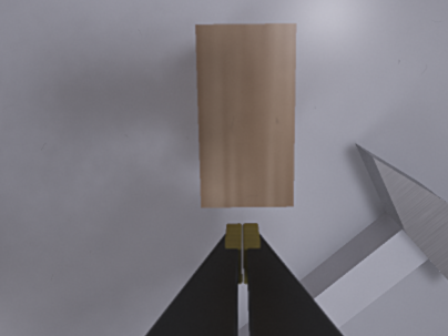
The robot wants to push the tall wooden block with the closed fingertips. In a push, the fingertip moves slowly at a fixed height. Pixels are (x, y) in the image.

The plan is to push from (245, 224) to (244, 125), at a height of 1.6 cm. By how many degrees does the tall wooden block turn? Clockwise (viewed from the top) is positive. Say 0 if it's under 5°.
0
